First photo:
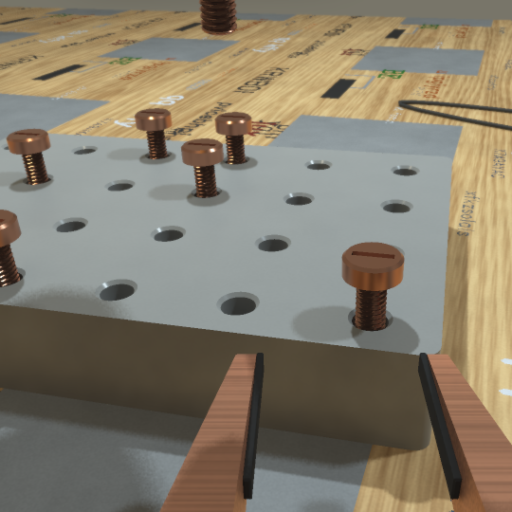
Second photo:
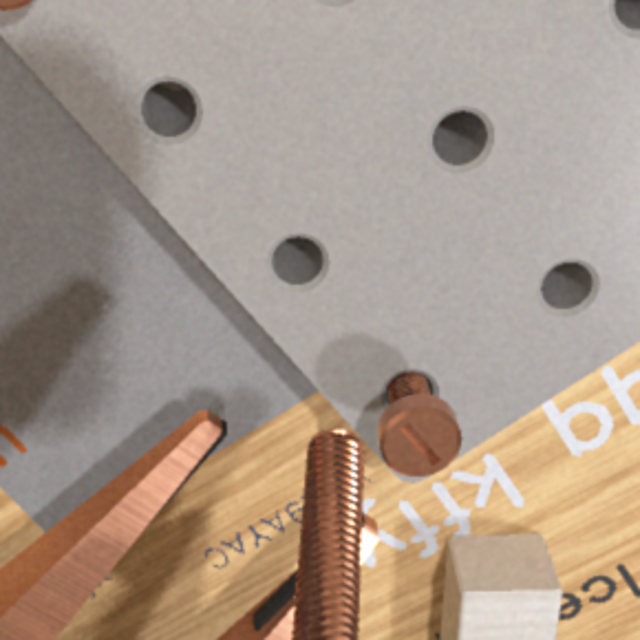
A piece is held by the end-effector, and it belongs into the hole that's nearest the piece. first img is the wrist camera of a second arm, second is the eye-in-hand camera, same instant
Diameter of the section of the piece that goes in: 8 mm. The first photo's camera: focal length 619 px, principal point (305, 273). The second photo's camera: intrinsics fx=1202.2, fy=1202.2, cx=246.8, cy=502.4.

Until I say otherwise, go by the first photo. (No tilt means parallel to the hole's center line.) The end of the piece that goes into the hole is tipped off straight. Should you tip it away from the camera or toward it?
toward

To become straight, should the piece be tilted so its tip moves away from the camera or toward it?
It should be tilted so its tip moves toward the camera.

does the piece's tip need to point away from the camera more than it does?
no

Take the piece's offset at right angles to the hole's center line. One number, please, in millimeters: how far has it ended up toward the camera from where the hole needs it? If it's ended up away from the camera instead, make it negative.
-3.8 mm

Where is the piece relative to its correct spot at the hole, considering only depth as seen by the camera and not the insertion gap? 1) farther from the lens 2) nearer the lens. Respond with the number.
1

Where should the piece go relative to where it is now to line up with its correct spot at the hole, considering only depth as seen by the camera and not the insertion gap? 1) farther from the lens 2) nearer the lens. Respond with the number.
2

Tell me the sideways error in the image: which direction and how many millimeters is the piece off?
Right, 0.9 mm
